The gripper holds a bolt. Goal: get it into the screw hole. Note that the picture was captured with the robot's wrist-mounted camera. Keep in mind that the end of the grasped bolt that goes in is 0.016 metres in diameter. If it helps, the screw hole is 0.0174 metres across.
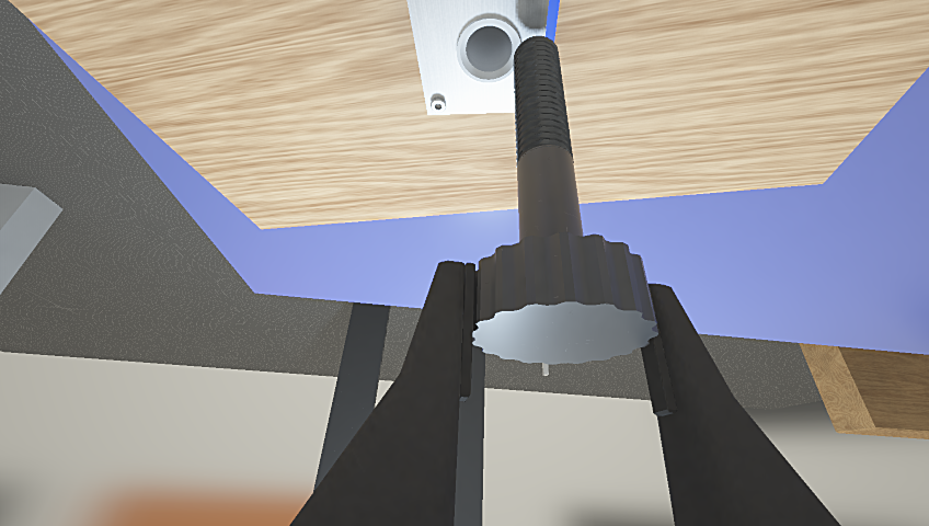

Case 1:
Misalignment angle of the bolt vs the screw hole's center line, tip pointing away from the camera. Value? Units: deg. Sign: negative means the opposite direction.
0

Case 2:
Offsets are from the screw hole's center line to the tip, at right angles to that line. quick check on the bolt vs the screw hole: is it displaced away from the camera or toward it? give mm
toward the camera, 1.5 mm

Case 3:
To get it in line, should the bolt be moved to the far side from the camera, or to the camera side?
To the far side from the camera, 1.5 mm.

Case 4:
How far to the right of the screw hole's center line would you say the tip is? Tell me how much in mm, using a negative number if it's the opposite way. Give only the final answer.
16.6
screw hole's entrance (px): (488, 53)
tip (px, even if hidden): (535, 57)
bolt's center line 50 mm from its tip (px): (544, 160)
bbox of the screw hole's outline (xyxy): [465, 28, 512, 74]
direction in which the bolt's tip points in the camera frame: [0.05, -0.86, 0.51]
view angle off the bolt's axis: 32°
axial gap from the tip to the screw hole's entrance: 8.2 mm
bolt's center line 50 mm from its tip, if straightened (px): (544, 160)
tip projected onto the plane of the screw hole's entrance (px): (534, 44)
